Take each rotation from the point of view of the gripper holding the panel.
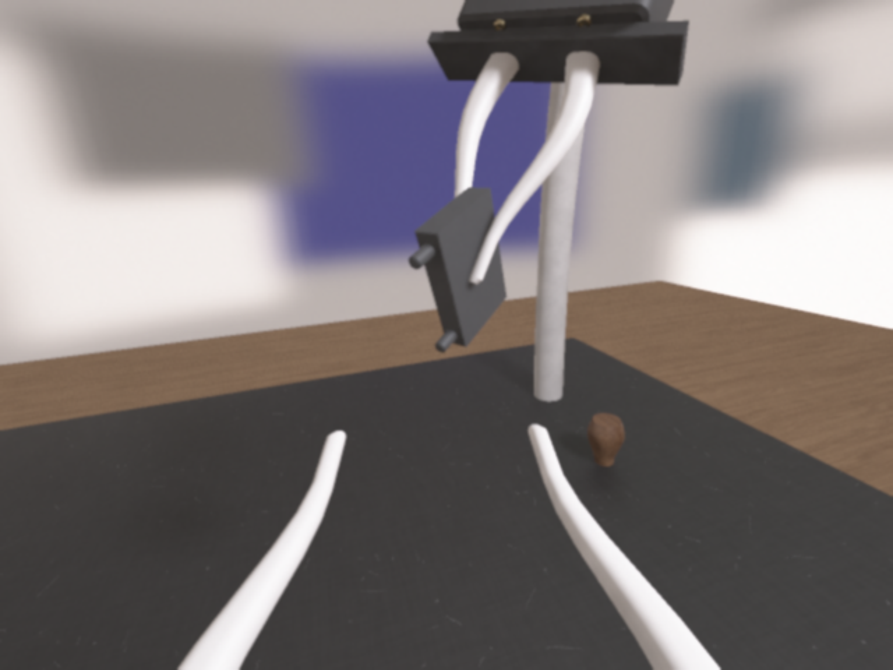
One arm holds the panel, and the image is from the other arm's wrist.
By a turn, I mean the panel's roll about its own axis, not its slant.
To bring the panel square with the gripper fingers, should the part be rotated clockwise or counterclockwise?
Counterclockwise

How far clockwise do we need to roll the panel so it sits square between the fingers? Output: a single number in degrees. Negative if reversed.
-7
